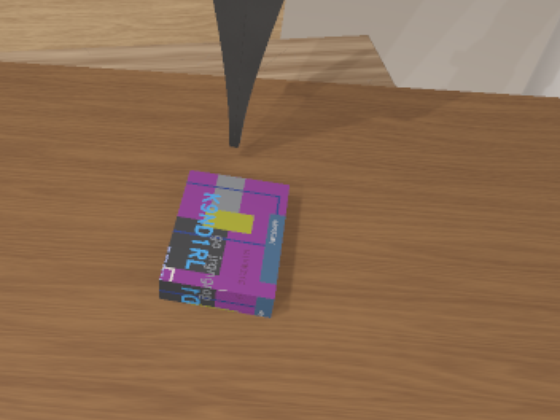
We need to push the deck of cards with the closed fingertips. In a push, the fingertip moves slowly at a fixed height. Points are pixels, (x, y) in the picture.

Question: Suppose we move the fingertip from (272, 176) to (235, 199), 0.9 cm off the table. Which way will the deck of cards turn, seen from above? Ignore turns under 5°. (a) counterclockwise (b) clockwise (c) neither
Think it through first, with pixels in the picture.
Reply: In the picture, it goes mostly left.
The center of mass is at (227, 239).
The push's line passes above the center of mass.
Pushing left, above the center of mass, turns it counterclockwise.
Answer: a
